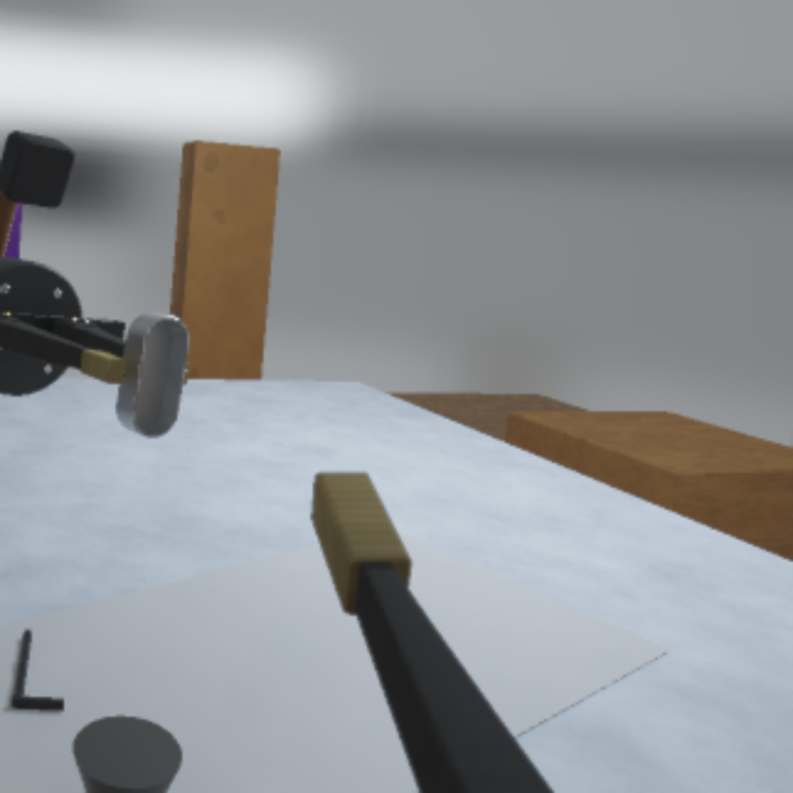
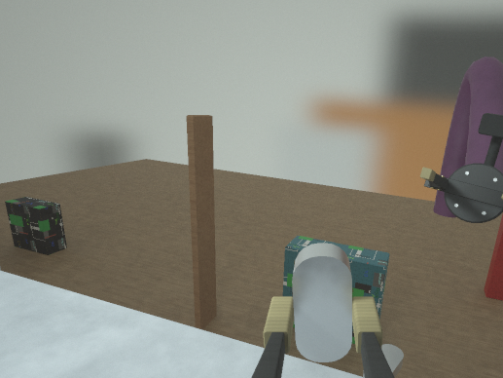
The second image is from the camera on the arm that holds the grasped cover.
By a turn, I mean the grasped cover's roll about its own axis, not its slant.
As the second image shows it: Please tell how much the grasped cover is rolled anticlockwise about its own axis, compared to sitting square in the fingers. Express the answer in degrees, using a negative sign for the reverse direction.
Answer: 1
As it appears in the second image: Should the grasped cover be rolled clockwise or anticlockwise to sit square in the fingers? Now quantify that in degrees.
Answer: clockwise, 1 degree
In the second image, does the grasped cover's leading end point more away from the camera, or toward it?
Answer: away
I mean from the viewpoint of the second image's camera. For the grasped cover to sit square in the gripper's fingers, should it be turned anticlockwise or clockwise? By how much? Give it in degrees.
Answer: clockwise, 1 degree
